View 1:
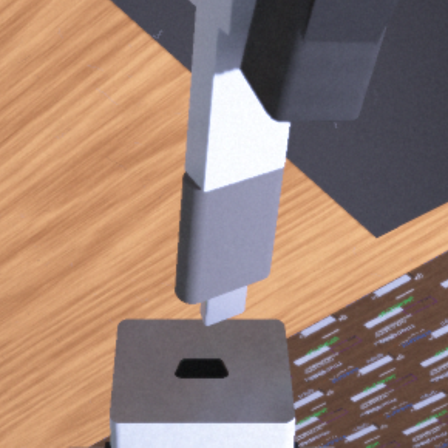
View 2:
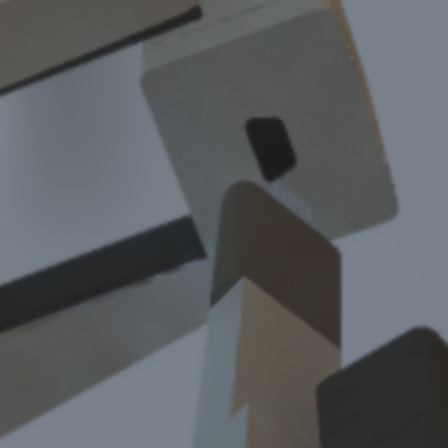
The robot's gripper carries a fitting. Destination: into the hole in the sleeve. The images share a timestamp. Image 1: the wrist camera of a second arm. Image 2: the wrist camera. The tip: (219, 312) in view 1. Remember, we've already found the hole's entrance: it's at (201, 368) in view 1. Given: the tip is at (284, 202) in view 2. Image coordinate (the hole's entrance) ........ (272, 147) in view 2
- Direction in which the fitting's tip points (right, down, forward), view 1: [-0.06, 0.84, 0.54]
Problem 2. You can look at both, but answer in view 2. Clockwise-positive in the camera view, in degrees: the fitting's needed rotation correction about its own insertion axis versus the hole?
30°
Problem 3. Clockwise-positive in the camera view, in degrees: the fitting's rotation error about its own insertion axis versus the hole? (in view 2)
-30°
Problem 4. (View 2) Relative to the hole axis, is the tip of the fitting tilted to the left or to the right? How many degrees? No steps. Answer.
5° right
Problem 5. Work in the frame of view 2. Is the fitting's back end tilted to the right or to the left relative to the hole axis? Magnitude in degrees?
5° left
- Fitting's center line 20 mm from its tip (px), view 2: (275, 332)
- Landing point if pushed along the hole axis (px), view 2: (280, 167)
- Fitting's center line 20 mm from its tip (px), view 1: (234, 167)
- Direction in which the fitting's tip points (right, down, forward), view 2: [0.08, -0.57, 0.82]
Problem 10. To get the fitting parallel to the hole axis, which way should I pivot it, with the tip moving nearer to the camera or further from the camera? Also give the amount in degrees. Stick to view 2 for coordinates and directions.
5° further
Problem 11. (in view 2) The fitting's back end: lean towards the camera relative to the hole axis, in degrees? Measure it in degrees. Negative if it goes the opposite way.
-5
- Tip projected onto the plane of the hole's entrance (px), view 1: (219, 367)
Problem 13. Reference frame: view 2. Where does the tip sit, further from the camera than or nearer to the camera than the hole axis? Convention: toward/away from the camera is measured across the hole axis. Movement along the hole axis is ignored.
Further
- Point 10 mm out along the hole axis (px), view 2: (277, 192)
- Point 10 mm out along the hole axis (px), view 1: (202, 296)
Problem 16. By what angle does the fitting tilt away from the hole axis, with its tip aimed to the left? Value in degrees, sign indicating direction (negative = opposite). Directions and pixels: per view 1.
4
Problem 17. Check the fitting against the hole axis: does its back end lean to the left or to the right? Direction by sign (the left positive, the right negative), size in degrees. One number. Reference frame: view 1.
-4
